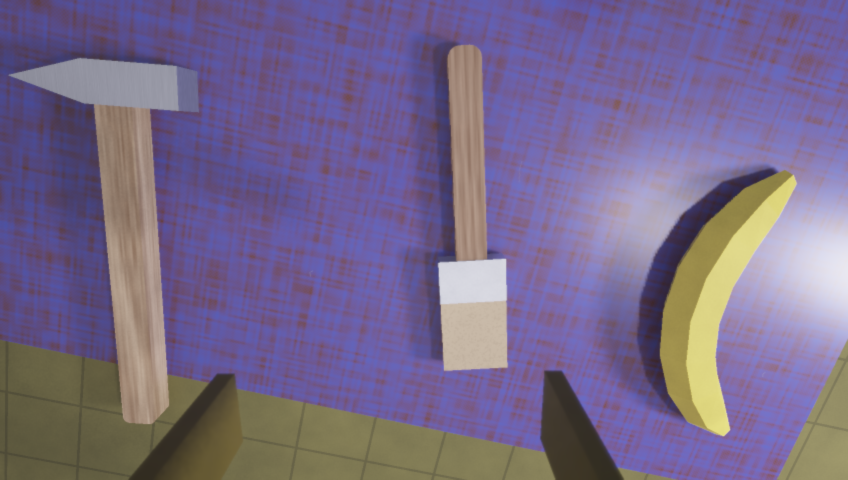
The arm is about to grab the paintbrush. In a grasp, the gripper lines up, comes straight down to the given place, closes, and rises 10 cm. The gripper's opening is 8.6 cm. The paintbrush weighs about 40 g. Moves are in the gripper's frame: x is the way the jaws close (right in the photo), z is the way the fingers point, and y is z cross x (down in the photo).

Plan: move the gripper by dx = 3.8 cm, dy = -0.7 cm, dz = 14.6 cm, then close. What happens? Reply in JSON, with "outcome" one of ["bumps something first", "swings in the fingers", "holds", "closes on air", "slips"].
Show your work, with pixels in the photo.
Open fingertips: [399, 248] and [543, 246]
Their height above the table: 0.7 cm
Way in: clear.
The fingers overlap it by 0.6 cm from their tips.
Width at the pads: 3.9 cm
Once gripped, the pads press on it head-on.
Weight: about 40 g
Center of mass: [470, 247], 0.3 cm horizontally from the middle of where it's gripped
The pads can hold that.
Answer: {"outcome": "holds"}
